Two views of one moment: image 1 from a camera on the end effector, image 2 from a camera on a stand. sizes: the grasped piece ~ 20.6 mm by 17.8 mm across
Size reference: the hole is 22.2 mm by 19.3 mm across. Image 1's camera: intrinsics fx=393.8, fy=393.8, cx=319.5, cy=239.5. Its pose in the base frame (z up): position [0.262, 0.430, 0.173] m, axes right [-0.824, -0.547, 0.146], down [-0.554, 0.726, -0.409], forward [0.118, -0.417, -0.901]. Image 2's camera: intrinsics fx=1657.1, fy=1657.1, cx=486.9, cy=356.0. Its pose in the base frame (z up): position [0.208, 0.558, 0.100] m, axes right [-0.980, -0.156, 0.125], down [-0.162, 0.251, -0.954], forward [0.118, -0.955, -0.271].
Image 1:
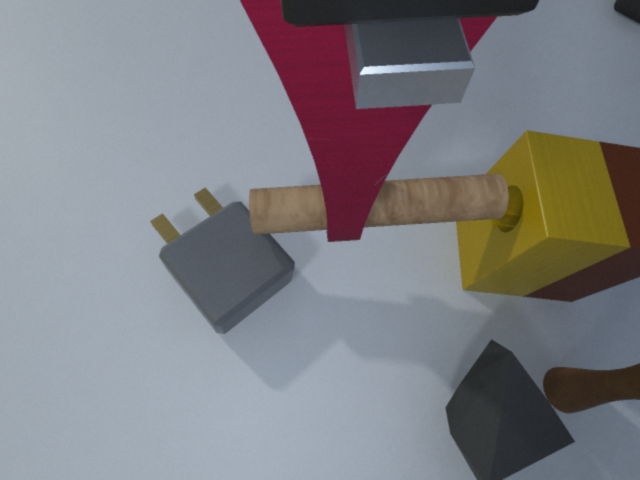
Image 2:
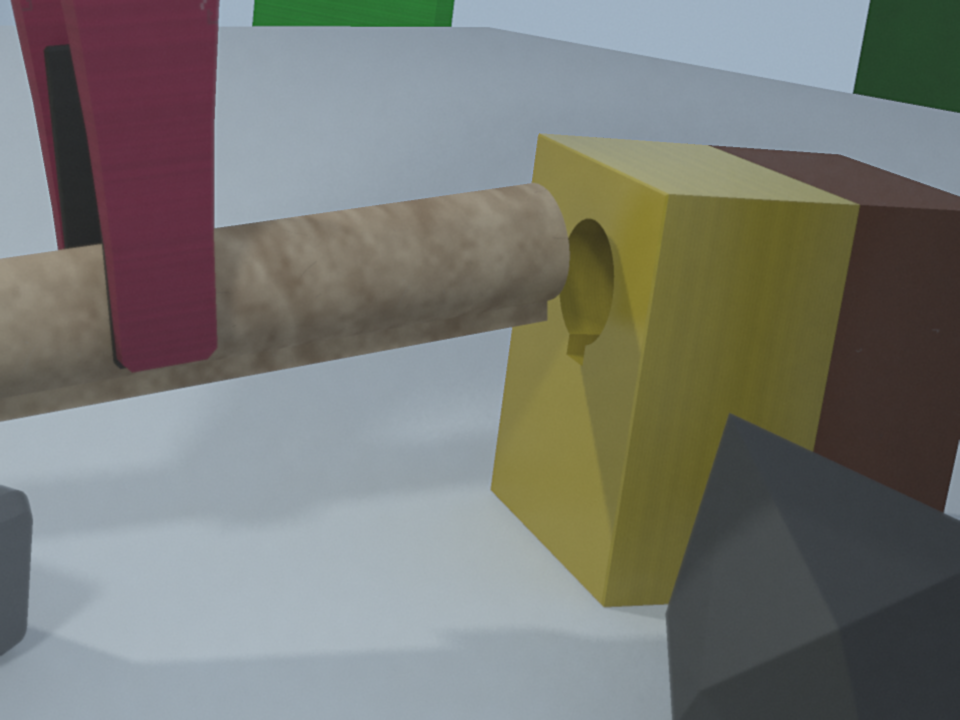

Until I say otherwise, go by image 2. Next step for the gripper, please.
Tilt the grasped piece's rear end 10.2 deg toward the top of the picture and 5.2 deg to the far side, pivoting on its tip. Shift the grasped piece 5.7 mm toward the bottom of the picture. Then slide it straight in.
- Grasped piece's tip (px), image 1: (497, 196)
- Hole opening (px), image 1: (508, 208)
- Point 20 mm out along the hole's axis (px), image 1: (461, 202)
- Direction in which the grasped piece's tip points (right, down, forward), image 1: [1.00, -0.07, 0.02]
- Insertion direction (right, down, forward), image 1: [0.99, 0.12, 0.11]
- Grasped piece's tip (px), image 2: (538, 242)
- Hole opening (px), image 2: (585, 282)
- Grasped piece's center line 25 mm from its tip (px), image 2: (387, 266)
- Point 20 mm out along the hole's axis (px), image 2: (463, 277)
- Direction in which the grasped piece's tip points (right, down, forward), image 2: [0.88, -0.17, 0.44]
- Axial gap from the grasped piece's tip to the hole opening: 8.0 mm
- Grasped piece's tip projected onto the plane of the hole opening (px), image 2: (587, 244)
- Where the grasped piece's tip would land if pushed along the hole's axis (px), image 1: (515, 198)
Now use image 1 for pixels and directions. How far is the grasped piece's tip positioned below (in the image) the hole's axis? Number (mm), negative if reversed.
-4.3
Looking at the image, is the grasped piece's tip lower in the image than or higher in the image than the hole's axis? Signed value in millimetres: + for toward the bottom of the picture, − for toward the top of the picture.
-4.3
